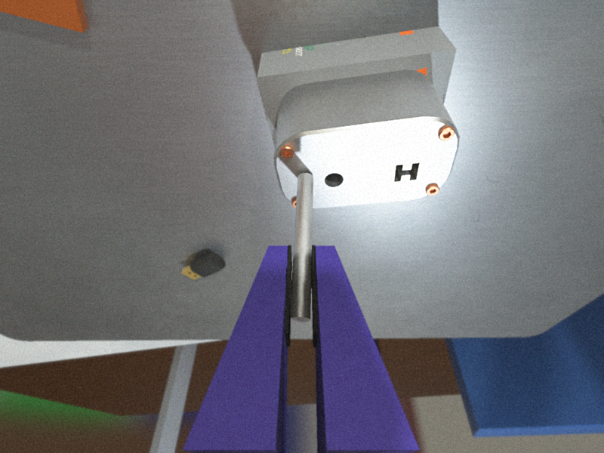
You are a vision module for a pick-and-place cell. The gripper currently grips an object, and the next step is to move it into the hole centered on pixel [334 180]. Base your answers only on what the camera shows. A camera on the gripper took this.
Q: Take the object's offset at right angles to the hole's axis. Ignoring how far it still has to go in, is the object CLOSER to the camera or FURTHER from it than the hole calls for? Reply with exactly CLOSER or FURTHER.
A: CLOSER
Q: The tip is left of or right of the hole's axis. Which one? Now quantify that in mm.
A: Left, 10 mm
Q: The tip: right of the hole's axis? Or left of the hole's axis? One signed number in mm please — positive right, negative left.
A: -10
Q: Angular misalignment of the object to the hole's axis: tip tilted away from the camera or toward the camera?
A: Toward
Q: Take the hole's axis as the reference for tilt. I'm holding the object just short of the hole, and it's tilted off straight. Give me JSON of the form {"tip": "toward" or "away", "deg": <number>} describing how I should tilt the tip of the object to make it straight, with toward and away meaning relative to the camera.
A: {"tip": "away", "deg": 9}
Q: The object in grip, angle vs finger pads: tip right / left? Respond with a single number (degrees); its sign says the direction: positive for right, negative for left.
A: +2
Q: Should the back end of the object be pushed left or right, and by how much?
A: Right, 3°
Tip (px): [305, 178]
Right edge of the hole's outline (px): [343, 179]
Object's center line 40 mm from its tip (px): [301, 293]
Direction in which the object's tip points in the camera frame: [0.04, -0.86, 0.50]
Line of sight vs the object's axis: 51°
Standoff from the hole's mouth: 1 mm
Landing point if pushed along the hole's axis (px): [305, 176]
